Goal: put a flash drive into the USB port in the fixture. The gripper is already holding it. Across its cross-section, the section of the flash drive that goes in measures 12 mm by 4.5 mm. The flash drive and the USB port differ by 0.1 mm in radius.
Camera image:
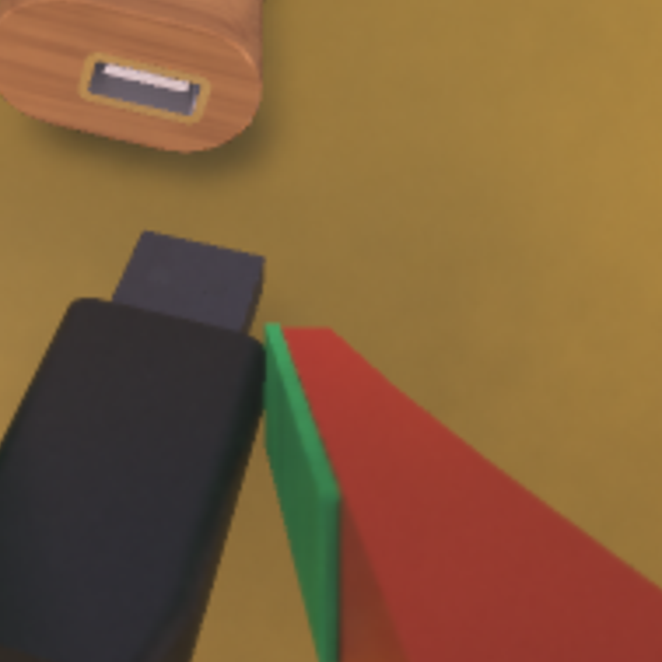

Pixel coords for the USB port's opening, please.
[144, 88]
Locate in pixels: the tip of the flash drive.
[202, 259]
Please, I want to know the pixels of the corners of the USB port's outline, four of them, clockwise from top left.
[95, 60], [201, 84], [191, 116], [87, 92]
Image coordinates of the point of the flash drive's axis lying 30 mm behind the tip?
[101, 520]
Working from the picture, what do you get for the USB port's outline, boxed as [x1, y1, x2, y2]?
[87, 60, 201, 116]
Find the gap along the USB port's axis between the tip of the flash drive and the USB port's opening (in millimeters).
27 mm
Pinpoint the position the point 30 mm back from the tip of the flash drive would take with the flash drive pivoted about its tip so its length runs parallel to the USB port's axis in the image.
[186, 550]
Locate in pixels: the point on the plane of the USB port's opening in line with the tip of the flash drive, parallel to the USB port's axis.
[212, 83]
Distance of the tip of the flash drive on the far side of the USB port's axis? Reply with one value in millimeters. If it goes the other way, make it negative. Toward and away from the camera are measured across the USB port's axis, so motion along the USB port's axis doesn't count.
-2
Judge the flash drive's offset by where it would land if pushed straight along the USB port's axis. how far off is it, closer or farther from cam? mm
closer, 2 mm
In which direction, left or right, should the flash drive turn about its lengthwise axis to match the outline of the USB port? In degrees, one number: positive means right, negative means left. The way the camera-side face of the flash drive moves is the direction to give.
+12
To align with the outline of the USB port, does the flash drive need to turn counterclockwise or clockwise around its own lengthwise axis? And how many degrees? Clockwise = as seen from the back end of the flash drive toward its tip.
Clockwise, 12°
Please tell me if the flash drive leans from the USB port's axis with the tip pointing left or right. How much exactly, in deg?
Right, 13°
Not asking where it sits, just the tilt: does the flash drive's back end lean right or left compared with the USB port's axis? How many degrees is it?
Left, 13°
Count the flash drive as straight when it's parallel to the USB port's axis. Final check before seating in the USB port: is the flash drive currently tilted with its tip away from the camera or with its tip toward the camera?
It is tilted with its tip 3° away from the camera.
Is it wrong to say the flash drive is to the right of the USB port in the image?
No
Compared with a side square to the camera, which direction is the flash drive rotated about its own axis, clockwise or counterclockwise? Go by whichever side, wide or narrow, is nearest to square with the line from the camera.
Counterclockwise
